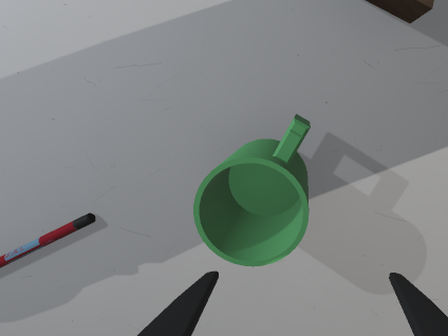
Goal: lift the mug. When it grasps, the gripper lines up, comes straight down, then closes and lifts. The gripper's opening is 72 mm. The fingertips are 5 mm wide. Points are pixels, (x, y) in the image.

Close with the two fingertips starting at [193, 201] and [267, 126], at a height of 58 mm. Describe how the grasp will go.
It slips out as the fingers close.
